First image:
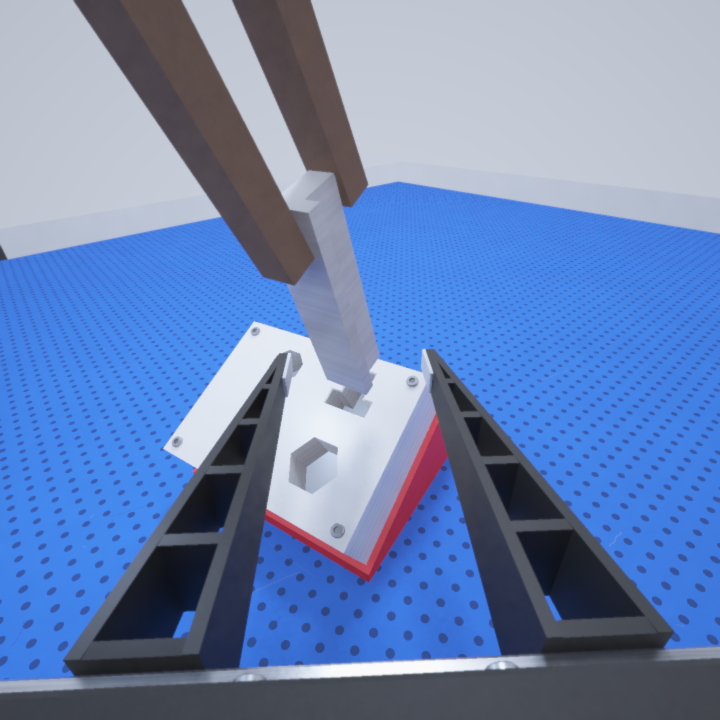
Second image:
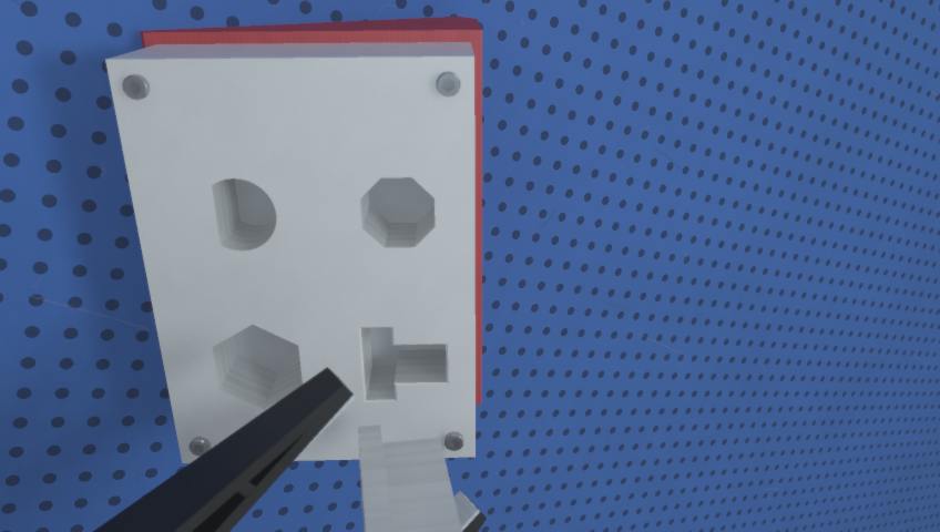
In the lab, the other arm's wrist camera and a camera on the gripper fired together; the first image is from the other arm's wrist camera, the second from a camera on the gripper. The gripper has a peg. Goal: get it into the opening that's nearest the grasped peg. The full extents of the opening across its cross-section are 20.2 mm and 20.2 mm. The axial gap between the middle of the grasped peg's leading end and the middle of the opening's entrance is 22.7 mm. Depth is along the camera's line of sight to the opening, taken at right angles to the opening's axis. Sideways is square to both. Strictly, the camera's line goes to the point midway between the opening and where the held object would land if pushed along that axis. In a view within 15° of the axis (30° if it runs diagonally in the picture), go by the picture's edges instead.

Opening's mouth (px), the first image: [354, 389]
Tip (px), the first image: [358, 369]
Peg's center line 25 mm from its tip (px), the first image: [343, 322]
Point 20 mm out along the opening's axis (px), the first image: [339, 365]
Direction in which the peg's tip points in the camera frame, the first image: [0.19, 0.64, 0.74]
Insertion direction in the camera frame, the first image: [0.28, 0.53, 0.80]
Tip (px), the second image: [399, 456]
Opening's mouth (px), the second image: [404, 365]
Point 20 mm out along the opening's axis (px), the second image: [399, 411]
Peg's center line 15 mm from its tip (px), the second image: [406, 502]
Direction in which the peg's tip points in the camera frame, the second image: [-0.18, -0.39, 0.90]
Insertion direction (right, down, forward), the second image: [-0.03, -0.39, 0.92]
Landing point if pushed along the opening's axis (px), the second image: [405, 399]
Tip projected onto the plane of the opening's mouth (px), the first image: [374, 397]
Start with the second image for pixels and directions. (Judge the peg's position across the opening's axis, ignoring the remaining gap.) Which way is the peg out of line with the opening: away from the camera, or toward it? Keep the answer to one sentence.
It is out of line away from the camera.
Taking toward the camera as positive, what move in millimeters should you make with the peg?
9.9 mm
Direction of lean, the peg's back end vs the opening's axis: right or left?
Right
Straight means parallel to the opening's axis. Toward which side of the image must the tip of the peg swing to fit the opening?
Right
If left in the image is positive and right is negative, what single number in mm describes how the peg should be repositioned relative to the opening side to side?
+1.1 mm
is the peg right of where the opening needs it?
yes
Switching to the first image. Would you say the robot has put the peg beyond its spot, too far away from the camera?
No
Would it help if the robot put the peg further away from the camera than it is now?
Yes
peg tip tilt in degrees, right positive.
-8
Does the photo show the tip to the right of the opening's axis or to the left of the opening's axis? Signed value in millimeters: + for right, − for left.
5.5
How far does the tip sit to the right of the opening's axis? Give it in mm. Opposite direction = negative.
5.5
